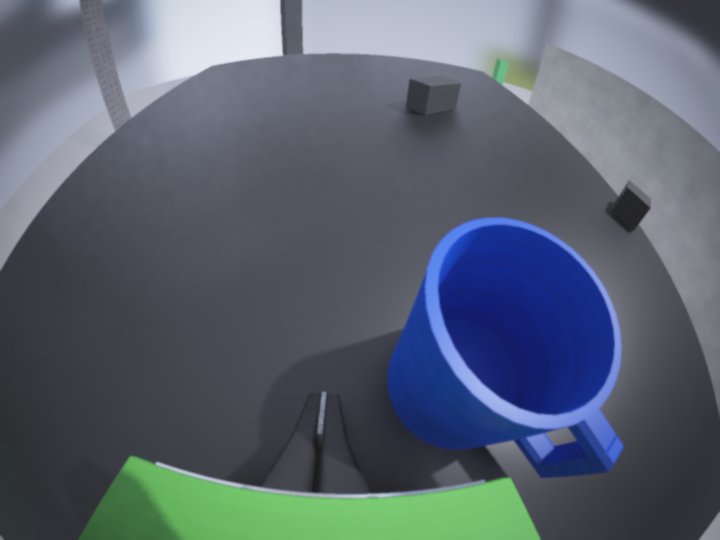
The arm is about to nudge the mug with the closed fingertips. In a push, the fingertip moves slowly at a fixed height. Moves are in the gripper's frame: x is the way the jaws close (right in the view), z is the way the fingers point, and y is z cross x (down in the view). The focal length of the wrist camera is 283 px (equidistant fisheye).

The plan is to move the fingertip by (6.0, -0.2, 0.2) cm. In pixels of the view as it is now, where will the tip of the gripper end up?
(449, 389)

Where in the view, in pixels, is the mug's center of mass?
(492, 368)

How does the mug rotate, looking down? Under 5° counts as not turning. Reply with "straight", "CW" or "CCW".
straight

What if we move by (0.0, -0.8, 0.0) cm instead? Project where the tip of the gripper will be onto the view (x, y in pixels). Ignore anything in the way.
(323, 386)
